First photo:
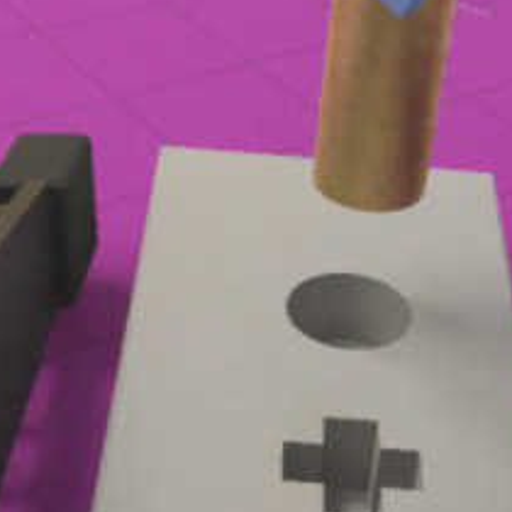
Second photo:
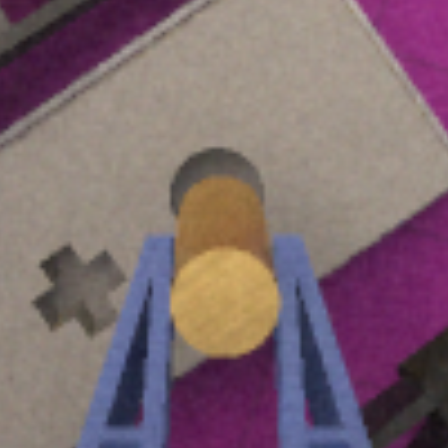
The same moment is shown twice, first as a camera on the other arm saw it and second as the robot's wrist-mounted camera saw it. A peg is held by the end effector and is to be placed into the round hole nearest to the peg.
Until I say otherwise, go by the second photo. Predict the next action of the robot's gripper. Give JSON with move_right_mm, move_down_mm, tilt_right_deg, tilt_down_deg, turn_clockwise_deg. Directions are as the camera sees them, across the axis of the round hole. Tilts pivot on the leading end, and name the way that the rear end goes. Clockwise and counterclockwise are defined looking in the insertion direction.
{"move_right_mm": -0.6, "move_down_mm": 0.0, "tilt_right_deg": -1, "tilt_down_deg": 0, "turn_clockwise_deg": 0}
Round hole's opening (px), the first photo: (349, 310)
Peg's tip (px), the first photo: (368, 181)
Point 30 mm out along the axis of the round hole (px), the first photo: (385, 28)
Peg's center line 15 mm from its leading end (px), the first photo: (389, 33)
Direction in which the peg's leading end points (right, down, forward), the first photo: [-0.11, 0.84, 0.53]
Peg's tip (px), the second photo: (221, 219)
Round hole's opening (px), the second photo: (217, 195)
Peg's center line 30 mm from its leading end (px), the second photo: (224, 284)
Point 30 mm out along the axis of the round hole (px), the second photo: (215, 250)
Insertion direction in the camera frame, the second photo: [0.00, -0.01, 1.00]
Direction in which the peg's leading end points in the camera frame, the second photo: [-0.01, -0.01, 1.00]
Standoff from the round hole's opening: 14.3 mm
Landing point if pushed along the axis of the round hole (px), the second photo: (221, 195)
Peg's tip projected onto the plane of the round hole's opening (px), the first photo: (352, 307)
